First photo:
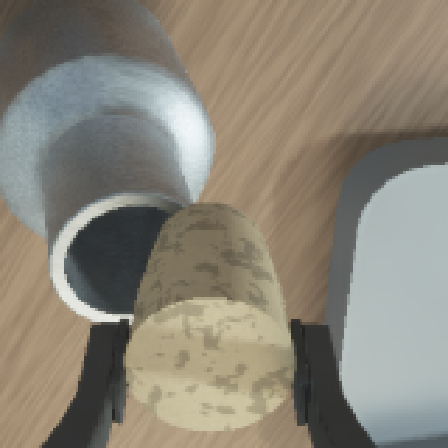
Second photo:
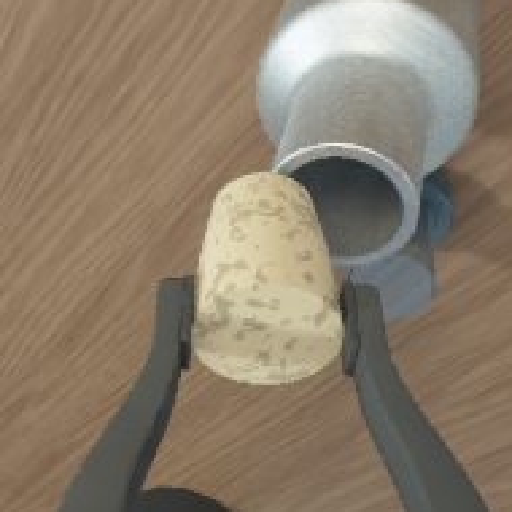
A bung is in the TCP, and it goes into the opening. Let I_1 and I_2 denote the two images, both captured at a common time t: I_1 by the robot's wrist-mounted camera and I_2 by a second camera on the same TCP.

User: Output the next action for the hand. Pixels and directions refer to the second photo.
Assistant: Swing the bung's tail end 13° left, pivoting on its leading end. Shift the bung 15.8 mm right and 4.2 mm to the near side. Then guide it straight in.
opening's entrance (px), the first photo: [130, 262]
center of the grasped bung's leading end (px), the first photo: [210, 249]
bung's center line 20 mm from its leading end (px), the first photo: [210, 309]
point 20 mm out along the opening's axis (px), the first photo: [145, 324]
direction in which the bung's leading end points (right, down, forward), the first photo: [0.02, -0.43, 0.90]
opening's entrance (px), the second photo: [339, 209]
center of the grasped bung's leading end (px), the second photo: [262, 213]
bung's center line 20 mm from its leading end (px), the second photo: [265, 278]
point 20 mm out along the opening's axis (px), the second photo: [326, 271]
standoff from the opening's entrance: 2.6 mm
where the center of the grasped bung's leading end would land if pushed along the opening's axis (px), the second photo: [265, 205]
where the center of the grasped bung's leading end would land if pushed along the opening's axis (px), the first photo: [207, 242]
